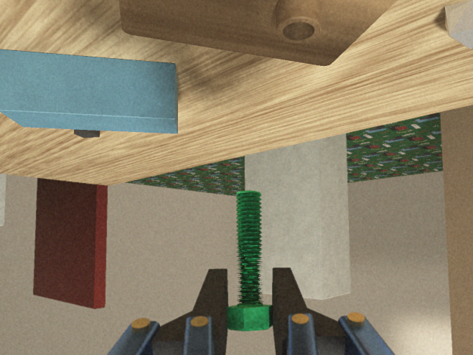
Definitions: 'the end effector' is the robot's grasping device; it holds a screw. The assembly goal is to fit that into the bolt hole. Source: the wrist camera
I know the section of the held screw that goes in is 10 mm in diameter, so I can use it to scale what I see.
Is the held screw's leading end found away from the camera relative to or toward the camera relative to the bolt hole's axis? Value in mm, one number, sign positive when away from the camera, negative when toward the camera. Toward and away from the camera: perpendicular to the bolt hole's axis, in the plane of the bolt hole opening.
+16.2

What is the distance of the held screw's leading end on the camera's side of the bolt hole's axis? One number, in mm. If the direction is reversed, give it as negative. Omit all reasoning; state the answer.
-16.2

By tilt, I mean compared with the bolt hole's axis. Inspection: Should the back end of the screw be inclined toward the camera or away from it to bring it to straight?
The back end should be inclined 5.9° away from the camera.

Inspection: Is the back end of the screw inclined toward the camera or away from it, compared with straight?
The back end is inclined 5.9° toward the camera.
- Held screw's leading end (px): x=248, y=193
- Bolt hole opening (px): x=298, y=31
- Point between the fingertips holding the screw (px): x=250, y=294
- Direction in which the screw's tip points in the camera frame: [-0.03, -0.98, 0.18]
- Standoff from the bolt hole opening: 55.0 mm
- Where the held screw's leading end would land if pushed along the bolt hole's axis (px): x=247, y=55
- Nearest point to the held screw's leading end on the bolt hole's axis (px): x=301, y=186
